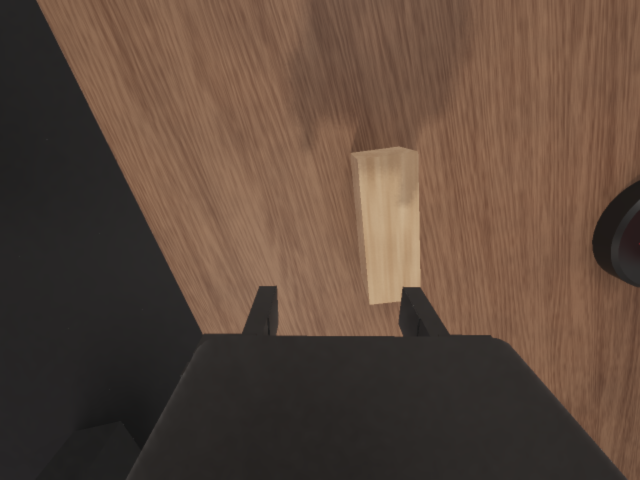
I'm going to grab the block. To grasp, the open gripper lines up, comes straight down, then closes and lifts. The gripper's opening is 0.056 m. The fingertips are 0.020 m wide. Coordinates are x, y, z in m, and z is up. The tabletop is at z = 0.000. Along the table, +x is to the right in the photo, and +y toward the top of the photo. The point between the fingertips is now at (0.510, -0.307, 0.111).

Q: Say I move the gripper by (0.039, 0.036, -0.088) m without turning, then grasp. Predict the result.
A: It's held firmly, and lifts cleanly.

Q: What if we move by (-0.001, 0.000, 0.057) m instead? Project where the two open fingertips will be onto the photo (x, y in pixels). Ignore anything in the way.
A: (250, 413) and (447, 414)

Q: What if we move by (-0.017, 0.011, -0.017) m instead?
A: (247, 267) and (360, 268)
